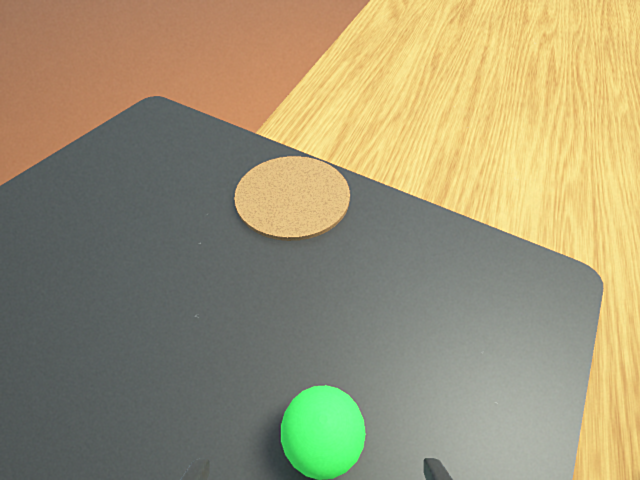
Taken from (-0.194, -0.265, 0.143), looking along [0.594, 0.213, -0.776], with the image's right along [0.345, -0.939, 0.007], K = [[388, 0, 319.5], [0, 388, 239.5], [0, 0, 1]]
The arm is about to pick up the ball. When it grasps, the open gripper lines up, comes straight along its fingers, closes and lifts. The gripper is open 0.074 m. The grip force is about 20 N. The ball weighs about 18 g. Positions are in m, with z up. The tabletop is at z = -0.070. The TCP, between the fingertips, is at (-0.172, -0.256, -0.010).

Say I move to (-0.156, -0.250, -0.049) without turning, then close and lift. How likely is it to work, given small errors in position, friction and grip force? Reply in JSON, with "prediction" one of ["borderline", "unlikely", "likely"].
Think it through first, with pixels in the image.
Open fingertips: (234, 439) and (398, 439)
Their height above the table: 0.021 m
Way in: clear.
The fingers overlap it by 0.015 m from their tips.
Width at the pads: 0.036 m
Once gripped, the pads press on it about 15° from head-on.
Weight: about 18 g
Center of mass: (322, 430)
The pads can hold that.
Answer: {"prediction": "likely"}

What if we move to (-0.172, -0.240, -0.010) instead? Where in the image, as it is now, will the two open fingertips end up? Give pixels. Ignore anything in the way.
(168, 448) and (377, 447)

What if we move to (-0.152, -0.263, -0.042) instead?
(261, 436) and (431, 435)

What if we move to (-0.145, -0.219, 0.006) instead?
(149, 343) and (348, 343)

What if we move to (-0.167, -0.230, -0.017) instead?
(157, 430) and (352, 429)

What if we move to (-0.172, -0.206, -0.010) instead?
(91, 413) and (290, 413)
